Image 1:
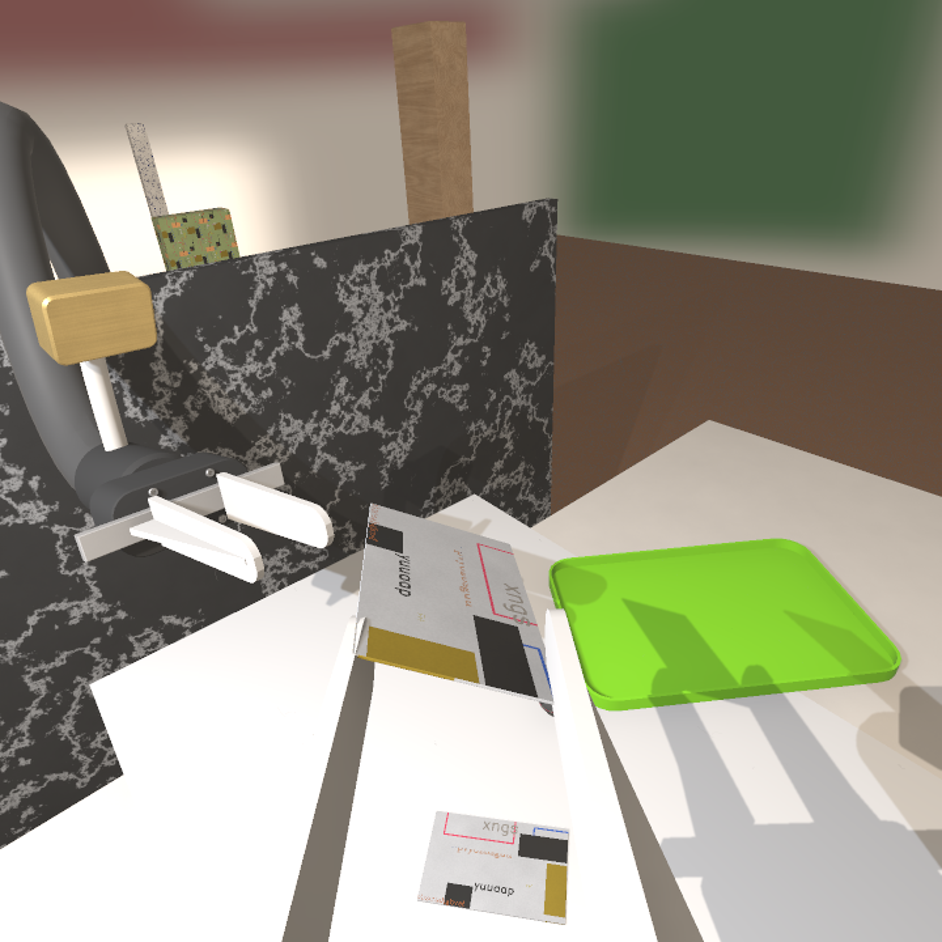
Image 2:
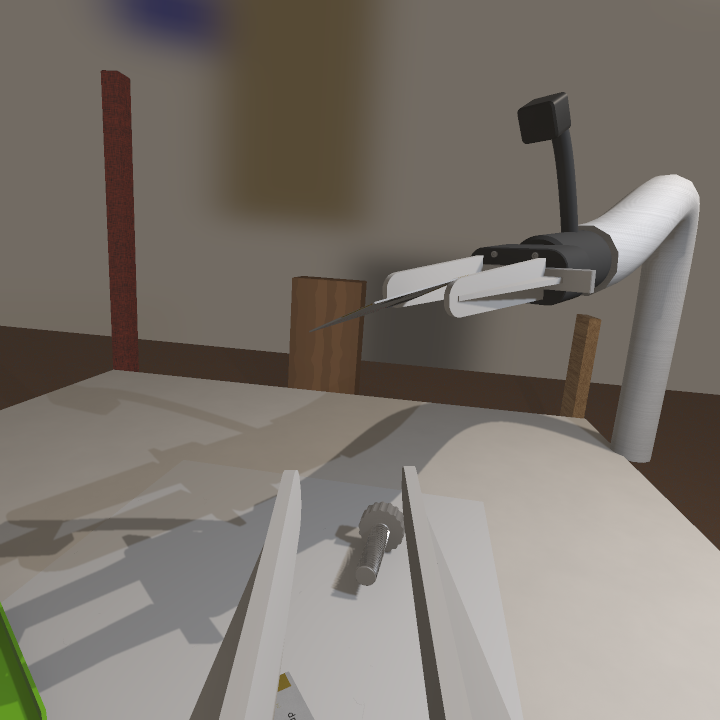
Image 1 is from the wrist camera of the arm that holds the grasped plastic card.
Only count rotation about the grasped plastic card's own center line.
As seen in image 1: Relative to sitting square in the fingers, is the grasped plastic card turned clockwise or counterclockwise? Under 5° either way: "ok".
clockwise
